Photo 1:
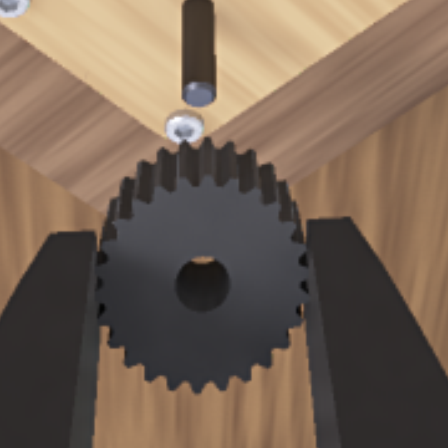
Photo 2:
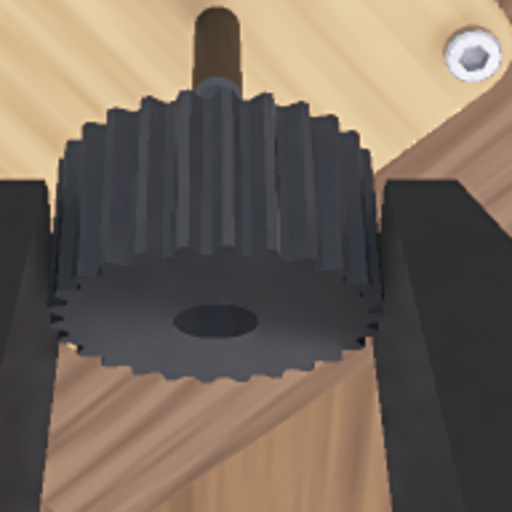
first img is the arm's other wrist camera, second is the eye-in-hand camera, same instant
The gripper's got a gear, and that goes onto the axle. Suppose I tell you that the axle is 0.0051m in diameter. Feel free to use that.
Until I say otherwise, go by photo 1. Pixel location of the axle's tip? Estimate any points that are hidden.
(199, 97)
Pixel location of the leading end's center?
(202, 237)
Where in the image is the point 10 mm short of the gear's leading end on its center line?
(202, 273)
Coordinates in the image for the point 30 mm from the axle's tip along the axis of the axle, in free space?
(201, 288)
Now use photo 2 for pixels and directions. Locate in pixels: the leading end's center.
(215, 175)
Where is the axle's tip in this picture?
(217, 102)
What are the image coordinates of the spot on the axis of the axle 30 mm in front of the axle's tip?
(217, 280)
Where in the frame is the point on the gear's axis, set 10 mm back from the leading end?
(216, 286)
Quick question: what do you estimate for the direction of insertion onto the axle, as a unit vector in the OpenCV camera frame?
[0.00, -0.43, 0.90]
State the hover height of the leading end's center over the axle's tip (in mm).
20
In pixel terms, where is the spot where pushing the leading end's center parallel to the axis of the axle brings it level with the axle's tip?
(215, 69)
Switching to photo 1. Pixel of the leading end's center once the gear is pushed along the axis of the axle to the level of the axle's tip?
(200, 115)
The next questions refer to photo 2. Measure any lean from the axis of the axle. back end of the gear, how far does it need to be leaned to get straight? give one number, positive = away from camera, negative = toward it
-30°
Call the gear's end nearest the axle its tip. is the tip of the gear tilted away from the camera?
no
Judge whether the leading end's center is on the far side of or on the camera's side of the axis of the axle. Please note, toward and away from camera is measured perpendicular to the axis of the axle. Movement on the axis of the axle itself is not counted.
camera's side
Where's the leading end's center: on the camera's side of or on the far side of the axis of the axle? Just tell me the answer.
camera's side
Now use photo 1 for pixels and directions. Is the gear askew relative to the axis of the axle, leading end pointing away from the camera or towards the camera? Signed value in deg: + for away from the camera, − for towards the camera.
+30
